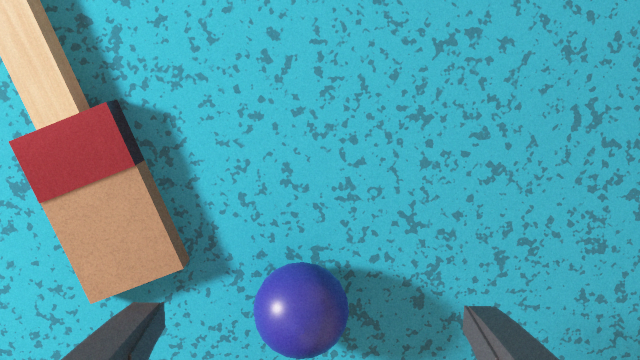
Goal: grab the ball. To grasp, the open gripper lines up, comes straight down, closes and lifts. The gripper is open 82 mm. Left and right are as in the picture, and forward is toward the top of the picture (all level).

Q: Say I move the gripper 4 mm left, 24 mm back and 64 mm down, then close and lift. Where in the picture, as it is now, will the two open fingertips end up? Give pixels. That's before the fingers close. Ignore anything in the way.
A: (198, 304) and (409, 306)

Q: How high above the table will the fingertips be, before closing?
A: 21 mm

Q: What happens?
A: It's held firmly, and lifts cleanly.
